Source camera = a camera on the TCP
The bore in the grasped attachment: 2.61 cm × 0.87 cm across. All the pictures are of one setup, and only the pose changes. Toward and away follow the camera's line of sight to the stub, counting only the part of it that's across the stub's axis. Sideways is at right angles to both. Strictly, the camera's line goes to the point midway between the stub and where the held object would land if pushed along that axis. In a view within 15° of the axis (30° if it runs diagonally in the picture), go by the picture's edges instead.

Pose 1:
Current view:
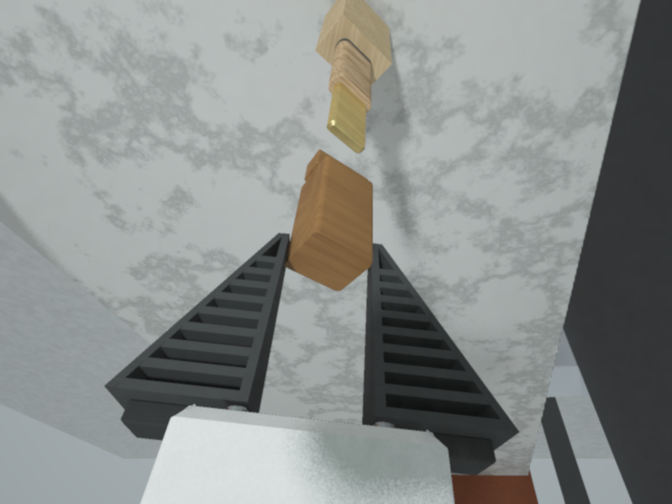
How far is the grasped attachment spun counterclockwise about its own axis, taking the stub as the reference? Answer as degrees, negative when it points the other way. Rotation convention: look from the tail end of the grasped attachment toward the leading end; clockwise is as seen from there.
7

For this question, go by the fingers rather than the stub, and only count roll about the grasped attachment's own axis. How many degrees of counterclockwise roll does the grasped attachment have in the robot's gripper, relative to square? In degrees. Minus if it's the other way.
-29

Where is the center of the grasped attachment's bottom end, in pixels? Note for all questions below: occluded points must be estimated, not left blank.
(338, 172)

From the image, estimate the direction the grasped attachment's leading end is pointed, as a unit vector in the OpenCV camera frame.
[0.08, -0.73, 0.68]

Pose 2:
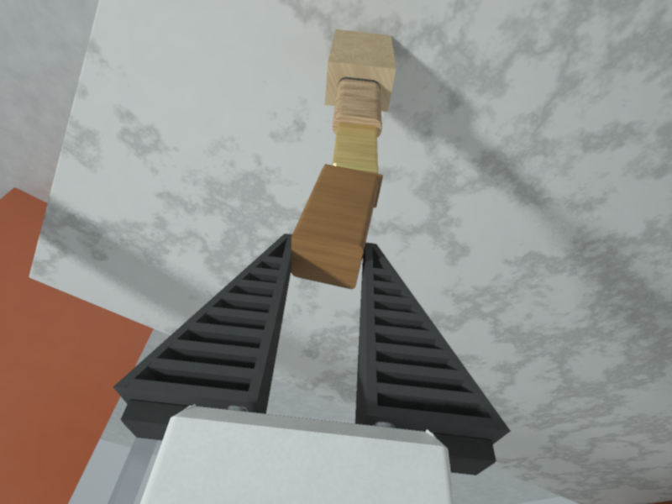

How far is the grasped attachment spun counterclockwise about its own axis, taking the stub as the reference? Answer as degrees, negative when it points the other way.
0

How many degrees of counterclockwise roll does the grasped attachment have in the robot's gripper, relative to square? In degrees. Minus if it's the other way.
0

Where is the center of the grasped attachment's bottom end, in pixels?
(352, 179)

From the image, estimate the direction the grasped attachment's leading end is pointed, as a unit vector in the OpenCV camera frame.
[0.22, -0.67, 0.71]

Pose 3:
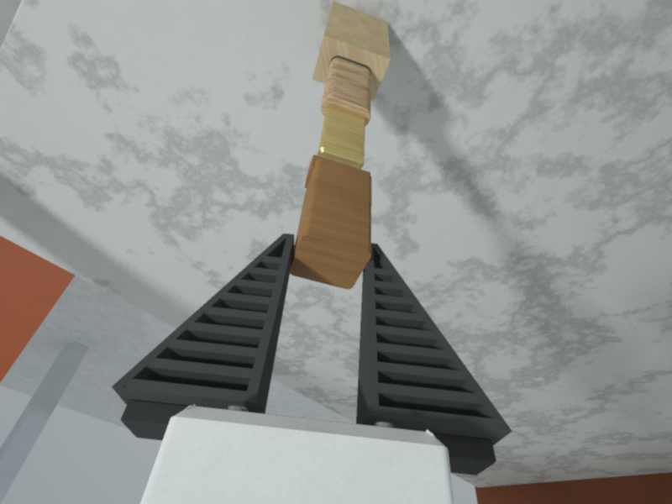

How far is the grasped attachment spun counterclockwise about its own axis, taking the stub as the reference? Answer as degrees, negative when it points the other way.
0

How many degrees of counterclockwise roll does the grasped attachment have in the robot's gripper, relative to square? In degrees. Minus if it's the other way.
-13

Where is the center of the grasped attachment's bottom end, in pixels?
(338, 172)

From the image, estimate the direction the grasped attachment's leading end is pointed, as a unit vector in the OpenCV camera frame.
[0.08, -0.73, 0.68]

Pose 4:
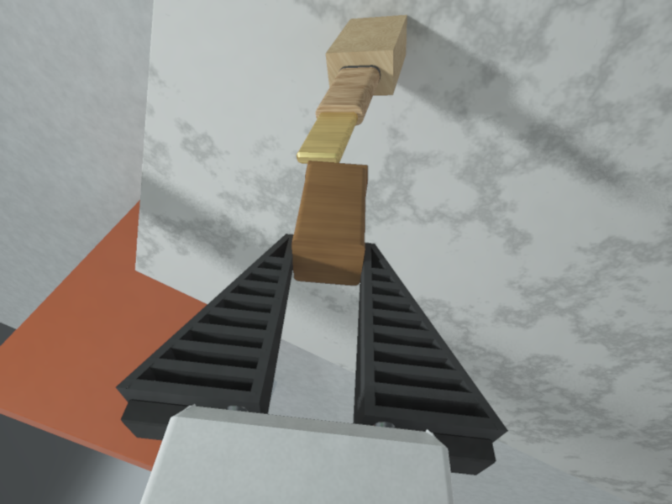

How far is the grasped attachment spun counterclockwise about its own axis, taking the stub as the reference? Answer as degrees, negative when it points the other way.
-9

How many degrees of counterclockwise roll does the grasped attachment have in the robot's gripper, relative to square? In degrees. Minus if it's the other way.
2

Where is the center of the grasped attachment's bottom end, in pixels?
(337, 172)

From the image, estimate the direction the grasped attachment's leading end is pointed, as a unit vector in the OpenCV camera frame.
[0.08, -0.73, 0.68]

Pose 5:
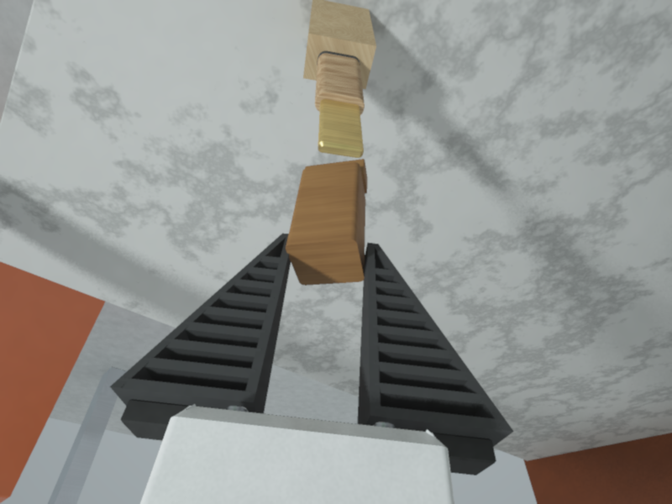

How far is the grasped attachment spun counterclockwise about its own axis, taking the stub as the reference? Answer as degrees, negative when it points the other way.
21

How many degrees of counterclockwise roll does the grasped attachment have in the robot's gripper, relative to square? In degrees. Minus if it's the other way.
16

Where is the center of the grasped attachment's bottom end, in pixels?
(336, 172)

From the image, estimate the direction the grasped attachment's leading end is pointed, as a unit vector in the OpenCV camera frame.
[0.08, -0.73, 0.68]

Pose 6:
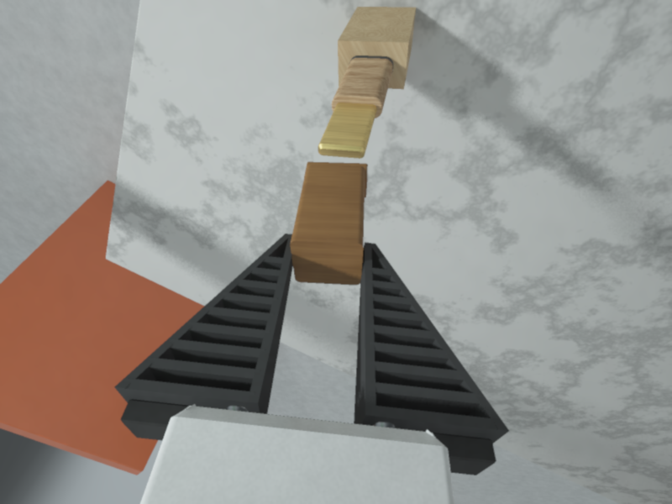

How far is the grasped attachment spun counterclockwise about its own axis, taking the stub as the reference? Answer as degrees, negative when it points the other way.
-1

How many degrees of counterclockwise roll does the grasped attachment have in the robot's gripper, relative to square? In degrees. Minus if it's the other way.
6

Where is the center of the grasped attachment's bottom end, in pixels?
(337, 172)

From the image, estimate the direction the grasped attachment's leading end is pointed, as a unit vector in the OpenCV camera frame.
[0.08, -0.73, 0.68]

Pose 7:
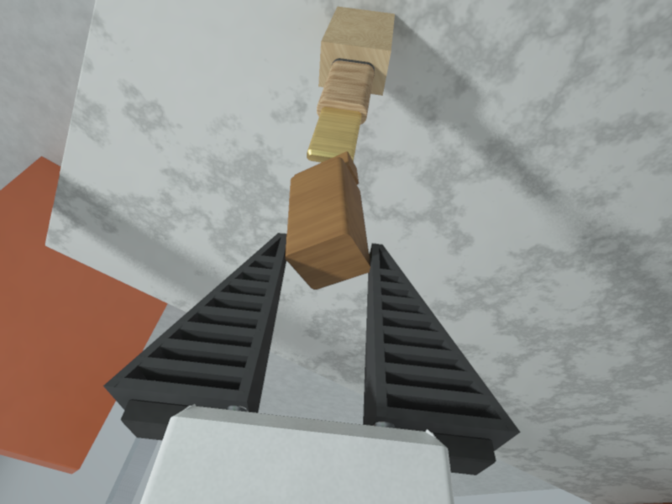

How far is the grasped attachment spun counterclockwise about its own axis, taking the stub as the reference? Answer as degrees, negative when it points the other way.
31

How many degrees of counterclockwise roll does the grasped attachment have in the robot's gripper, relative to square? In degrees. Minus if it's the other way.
31

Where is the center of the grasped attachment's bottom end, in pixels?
(325, 171)

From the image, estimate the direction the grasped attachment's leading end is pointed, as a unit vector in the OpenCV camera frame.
[-0.03, -0.74, 0.68]

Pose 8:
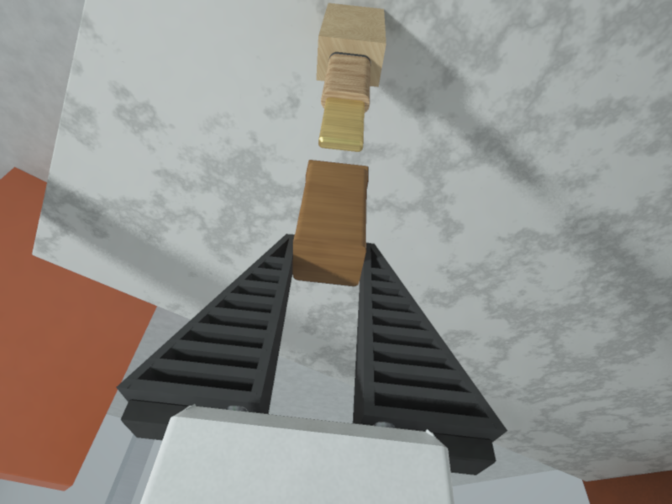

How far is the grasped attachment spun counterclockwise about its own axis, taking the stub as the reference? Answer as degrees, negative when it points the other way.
0

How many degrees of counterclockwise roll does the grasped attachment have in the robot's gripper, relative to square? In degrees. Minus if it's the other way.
0

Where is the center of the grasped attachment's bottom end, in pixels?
(337, 172)

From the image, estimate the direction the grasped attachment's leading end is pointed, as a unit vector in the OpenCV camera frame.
[0.08, -0.73, 0.68]
